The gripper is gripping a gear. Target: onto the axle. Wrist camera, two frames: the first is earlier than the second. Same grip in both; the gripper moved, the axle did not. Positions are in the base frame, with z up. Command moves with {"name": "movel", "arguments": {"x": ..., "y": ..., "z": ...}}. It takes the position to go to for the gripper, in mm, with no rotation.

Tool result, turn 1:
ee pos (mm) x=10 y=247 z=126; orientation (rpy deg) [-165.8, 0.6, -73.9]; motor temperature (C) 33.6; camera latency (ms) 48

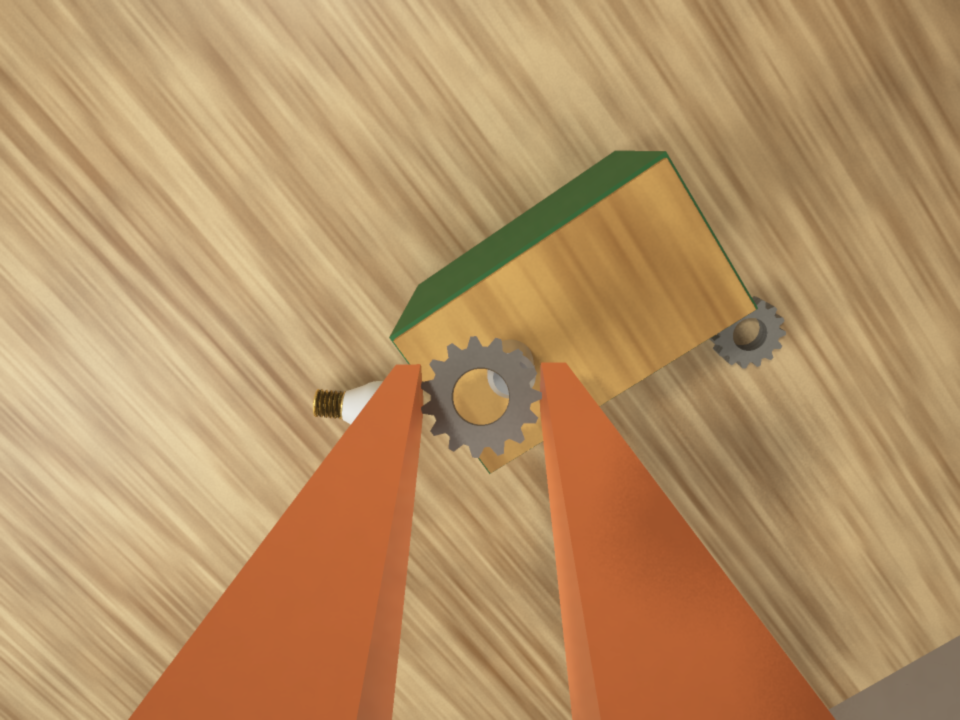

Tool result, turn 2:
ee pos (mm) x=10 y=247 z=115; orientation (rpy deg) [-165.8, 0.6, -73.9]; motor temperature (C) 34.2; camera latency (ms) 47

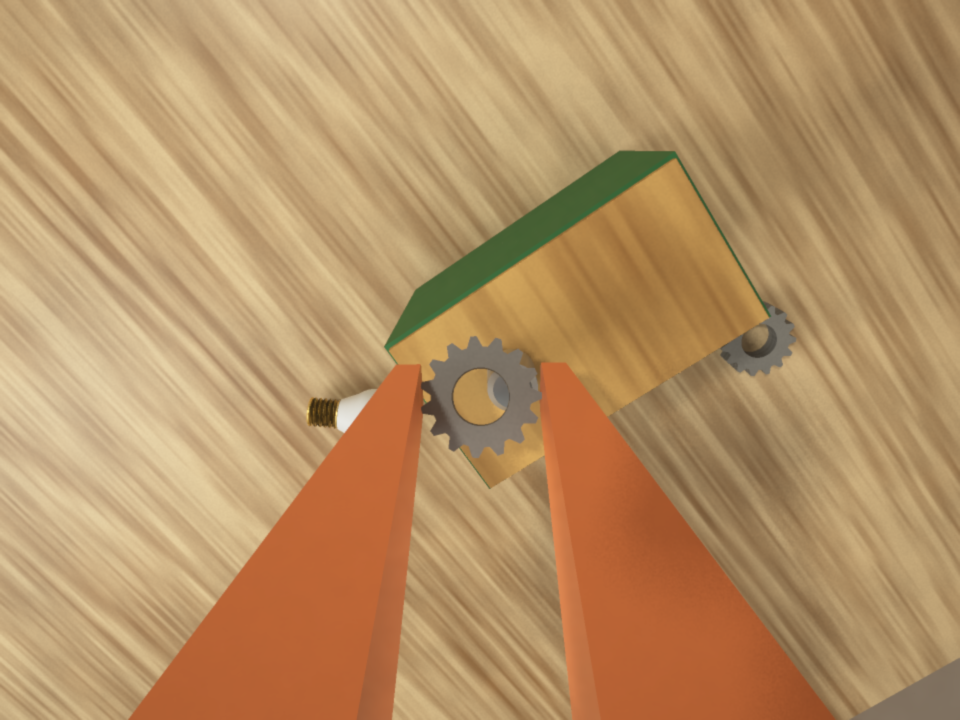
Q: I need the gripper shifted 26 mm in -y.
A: {"name": "movel", "arguments": {"x": 10, "y": 221, "z": 115}}
